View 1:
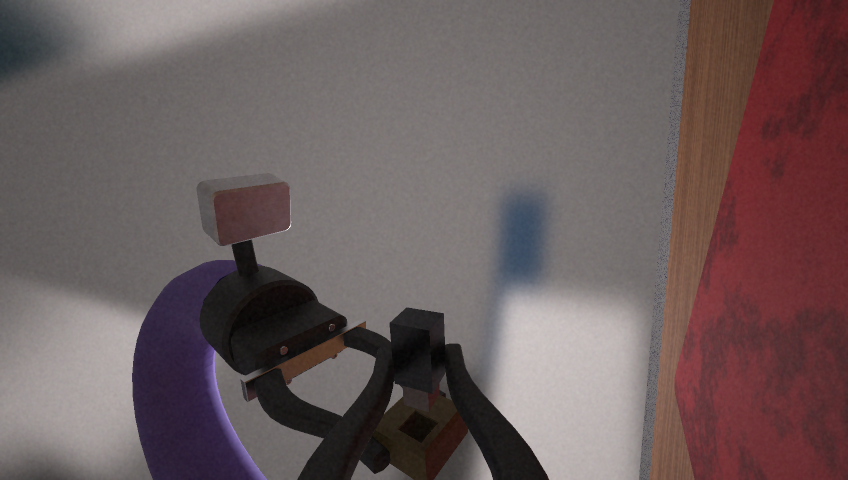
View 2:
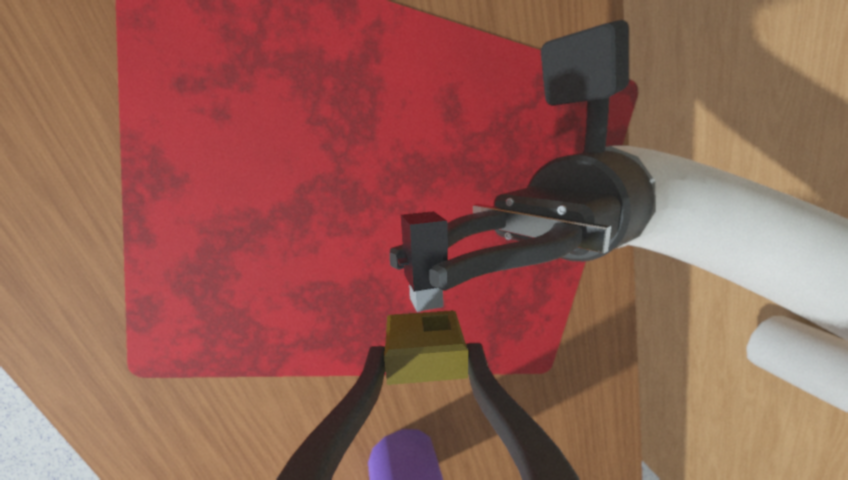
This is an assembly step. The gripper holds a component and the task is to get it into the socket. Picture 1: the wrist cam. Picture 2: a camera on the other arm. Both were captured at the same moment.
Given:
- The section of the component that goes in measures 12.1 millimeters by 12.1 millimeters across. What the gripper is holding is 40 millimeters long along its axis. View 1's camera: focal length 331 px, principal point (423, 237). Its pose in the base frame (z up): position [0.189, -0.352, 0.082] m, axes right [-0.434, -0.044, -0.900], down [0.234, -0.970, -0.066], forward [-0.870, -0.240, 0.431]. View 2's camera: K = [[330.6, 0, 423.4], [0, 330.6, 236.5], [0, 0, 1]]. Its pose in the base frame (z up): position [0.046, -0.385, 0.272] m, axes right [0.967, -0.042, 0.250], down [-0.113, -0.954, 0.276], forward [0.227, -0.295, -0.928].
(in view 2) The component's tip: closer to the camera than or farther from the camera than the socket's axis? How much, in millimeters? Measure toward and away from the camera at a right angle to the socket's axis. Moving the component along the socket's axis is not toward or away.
closer, 0.5 mm

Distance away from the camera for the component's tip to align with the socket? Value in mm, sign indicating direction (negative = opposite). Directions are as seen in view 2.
0.5

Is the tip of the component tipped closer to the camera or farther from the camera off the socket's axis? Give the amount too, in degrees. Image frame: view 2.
0°

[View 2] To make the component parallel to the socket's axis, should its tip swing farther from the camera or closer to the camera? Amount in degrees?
0°

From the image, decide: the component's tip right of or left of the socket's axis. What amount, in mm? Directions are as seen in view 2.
left, 4.2 mm

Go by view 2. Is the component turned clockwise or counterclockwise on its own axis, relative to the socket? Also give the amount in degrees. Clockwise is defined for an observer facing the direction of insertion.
counterclockwise, 12°

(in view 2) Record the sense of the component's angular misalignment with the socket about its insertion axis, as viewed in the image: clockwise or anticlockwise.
anticlockwise

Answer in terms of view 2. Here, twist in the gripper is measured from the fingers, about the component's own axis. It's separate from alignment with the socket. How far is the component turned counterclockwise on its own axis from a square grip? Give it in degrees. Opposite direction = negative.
-26
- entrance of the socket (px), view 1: (418, 425)
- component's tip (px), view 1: (422, 399)
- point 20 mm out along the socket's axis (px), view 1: (415, 386)
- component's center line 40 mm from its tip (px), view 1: (417, 318)
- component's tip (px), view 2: (426, 303)
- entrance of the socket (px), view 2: (436, 322)
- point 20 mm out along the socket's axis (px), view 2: (435, 283)
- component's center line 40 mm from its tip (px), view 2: (422, 217)
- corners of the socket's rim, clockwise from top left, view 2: (422, 316), (447, 314), (451, 329), (423, 331)
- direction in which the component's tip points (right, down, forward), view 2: [0.04, 0.95, 0.30]
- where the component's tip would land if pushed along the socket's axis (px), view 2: (427, 323)
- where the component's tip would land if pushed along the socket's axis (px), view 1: (423, 419)
